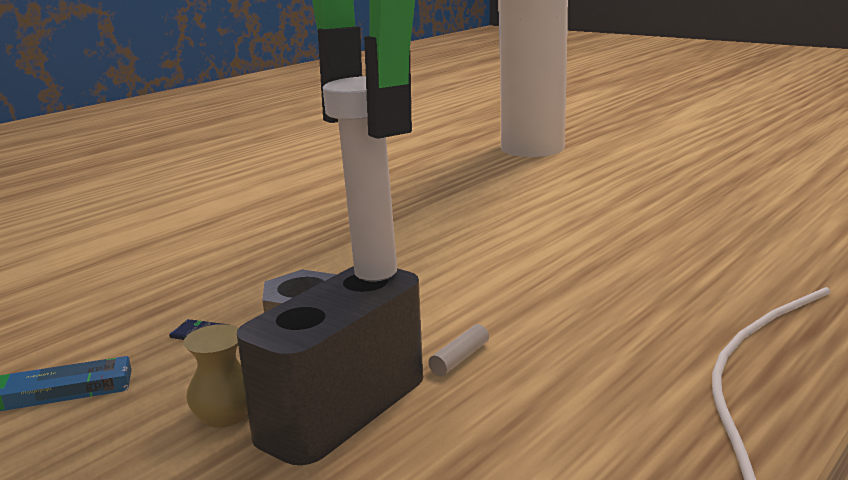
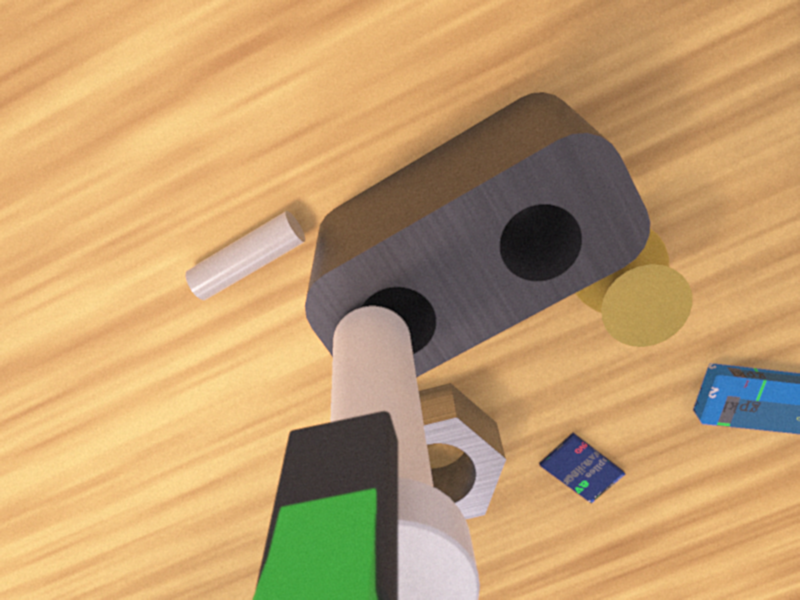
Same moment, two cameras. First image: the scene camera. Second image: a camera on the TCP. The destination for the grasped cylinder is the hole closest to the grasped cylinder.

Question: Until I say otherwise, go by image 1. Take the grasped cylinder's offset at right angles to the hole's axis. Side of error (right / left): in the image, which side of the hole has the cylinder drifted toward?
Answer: Right

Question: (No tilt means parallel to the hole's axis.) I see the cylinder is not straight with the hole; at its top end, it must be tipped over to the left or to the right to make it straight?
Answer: It must be tipped to the right.

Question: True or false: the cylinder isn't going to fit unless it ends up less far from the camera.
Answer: True

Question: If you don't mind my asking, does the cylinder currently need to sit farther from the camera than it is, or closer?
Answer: closer

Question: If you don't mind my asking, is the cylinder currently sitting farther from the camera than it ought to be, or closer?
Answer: farther
